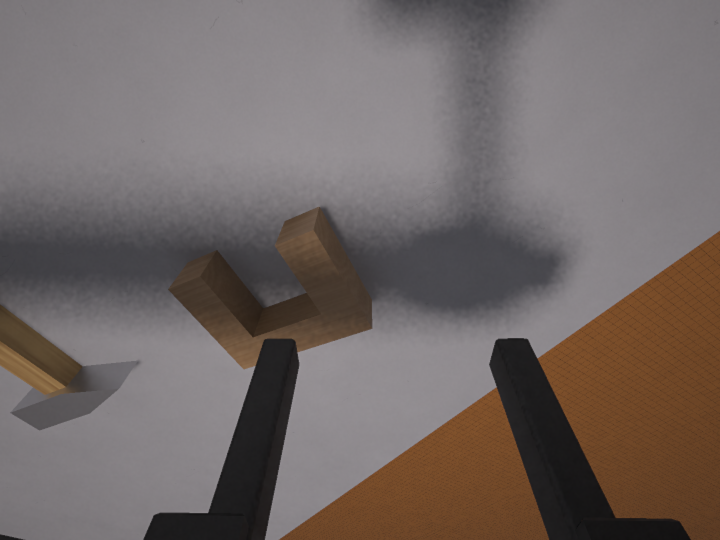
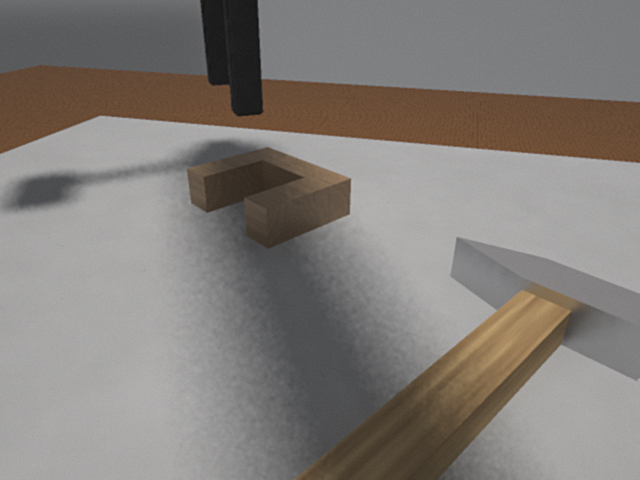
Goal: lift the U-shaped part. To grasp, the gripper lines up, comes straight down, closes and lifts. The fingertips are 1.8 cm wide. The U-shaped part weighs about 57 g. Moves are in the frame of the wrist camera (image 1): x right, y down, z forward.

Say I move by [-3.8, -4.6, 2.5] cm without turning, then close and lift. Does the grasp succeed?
Yes

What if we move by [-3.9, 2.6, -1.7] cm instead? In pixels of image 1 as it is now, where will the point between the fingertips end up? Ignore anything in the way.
[299, 426]

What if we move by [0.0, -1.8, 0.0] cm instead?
[393, 308]

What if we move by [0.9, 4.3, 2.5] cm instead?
[407, 424]
